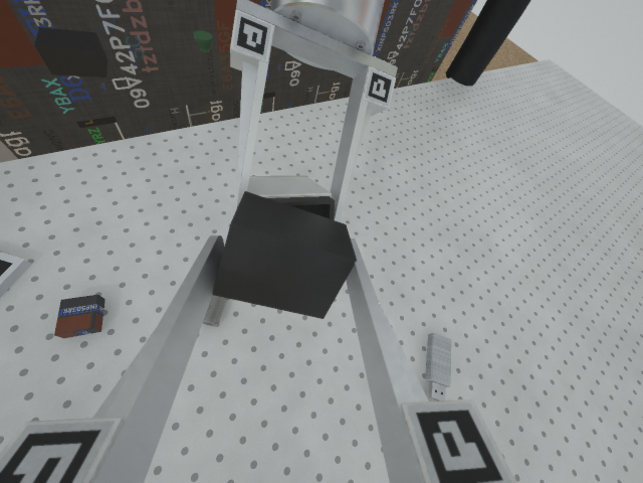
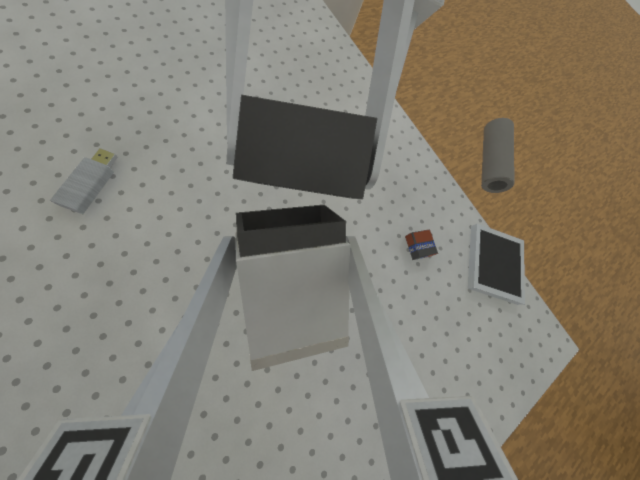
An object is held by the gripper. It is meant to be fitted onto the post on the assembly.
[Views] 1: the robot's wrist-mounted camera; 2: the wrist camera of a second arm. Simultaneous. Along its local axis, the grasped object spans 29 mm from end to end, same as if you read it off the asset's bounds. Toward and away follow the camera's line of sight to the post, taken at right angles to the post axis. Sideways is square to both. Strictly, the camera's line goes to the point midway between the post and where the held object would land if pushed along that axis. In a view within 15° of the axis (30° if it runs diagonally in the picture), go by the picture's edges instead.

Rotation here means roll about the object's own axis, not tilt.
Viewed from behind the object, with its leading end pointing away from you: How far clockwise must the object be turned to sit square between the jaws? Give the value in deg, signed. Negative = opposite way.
-18

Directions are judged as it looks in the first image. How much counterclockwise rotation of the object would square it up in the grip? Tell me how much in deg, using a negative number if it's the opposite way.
18

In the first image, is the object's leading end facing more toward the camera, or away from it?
away

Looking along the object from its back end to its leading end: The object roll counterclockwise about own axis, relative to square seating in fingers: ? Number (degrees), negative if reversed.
-18
